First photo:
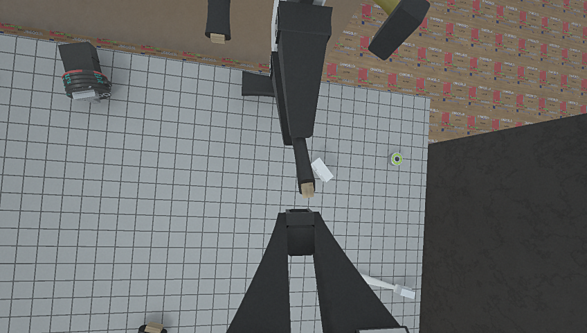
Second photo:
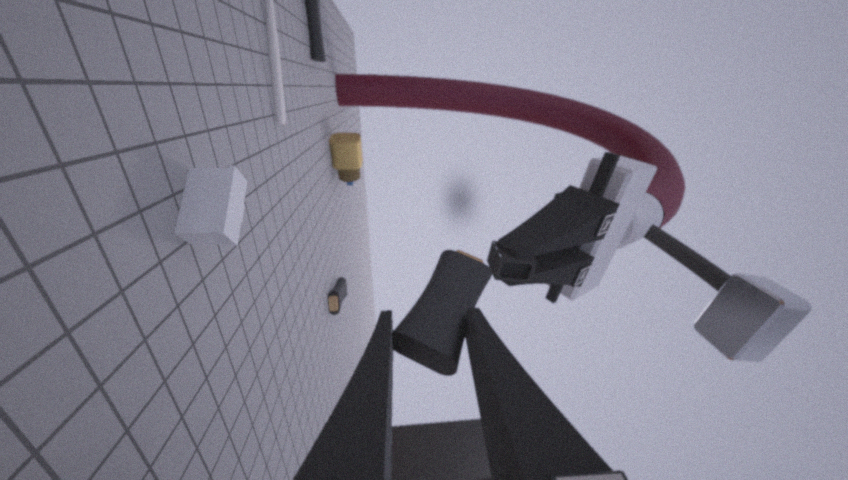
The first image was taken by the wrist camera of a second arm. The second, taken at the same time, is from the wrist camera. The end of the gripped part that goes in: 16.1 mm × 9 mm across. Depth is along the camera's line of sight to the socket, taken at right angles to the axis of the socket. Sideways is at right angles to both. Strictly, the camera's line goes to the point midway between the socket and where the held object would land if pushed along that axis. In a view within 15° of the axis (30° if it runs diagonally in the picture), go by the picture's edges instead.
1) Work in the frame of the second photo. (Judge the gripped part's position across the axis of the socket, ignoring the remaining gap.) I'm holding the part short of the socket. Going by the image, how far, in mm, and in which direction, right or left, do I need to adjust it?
22.3 mm, right
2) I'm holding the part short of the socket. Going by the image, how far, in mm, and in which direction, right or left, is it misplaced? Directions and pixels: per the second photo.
22.3 mm, left
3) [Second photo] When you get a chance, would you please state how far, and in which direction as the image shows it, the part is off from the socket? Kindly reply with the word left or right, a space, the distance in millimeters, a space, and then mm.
left 22.3 mm
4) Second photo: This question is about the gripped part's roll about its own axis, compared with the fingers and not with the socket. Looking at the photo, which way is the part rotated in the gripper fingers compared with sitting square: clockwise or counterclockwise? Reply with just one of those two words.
clockwise
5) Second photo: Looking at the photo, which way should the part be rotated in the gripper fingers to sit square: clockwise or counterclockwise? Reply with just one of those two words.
counterclockwise
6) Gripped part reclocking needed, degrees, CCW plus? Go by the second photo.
+13°
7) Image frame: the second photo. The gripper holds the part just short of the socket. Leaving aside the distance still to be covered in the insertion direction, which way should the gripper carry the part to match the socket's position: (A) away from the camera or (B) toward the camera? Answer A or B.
A
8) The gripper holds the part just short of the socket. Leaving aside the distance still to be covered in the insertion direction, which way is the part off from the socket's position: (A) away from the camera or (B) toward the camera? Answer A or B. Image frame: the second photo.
B
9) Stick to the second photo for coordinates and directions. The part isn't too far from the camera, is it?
No, it isn't.
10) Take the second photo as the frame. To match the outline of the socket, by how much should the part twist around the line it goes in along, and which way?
Anticlockwise, 6°.
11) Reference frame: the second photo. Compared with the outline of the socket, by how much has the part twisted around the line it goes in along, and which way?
Clockwise, 6°.
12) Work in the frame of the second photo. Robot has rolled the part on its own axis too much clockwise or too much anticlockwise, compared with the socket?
clockwise
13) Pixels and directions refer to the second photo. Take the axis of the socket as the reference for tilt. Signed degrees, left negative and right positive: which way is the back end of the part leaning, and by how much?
-23°
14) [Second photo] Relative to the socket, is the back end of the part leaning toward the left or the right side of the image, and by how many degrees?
Toward the left side, 23 degrees
